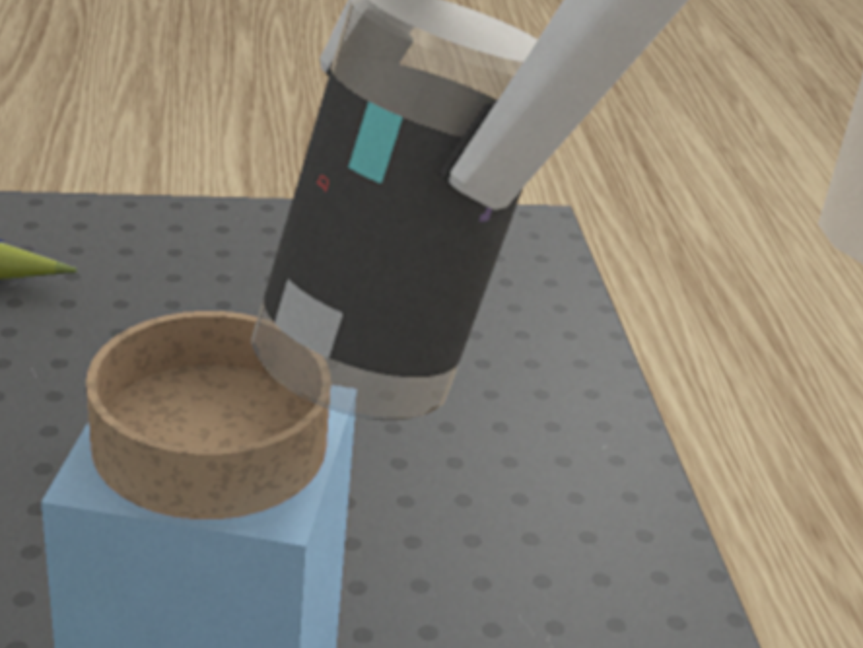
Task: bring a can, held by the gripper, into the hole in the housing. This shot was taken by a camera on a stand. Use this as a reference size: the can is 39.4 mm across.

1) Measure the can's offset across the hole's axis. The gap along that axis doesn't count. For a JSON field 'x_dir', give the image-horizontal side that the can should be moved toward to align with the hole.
left
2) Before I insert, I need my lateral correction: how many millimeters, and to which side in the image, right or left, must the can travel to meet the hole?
27 mm, left
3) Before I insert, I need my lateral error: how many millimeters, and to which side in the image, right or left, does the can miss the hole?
27 mm, right
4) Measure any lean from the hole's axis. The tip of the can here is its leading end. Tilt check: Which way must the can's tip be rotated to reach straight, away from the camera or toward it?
The tip must be rotated 9° away from the camera.
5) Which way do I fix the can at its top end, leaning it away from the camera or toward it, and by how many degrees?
Toward the camera, 9°
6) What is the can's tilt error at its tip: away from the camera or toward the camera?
The tip is off by 9° toward the camera.
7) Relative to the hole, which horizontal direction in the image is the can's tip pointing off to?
Left
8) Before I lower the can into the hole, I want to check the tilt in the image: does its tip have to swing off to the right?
Yes
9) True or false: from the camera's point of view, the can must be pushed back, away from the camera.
True
